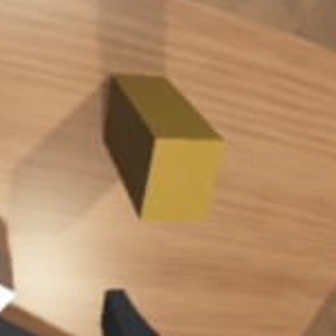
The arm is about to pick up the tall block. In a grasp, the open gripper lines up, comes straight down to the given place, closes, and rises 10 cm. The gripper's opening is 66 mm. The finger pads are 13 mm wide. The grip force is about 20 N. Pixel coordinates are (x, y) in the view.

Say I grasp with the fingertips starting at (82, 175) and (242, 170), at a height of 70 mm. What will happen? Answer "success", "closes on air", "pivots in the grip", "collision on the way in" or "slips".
success
